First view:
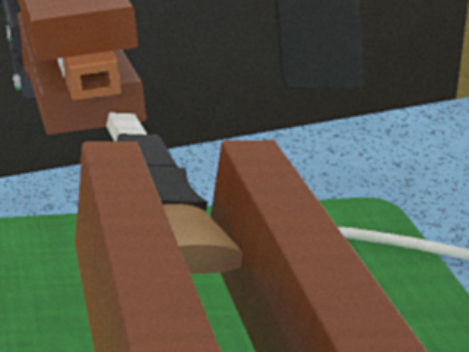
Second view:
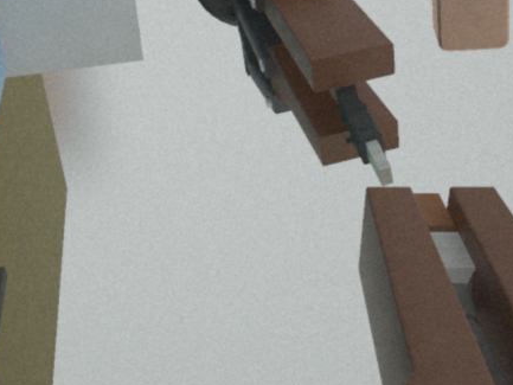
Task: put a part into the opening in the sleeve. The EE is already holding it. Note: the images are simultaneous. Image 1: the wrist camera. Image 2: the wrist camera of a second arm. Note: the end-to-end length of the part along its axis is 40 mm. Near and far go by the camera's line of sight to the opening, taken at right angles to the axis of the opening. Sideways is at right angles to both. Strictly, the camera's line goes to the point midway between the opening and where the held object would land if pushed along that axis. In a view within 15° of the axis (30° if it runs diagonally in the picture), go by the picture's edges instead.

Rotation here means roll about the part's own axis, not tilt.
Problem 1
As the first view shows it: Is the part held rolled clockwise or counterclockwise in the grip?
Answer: Clockwise
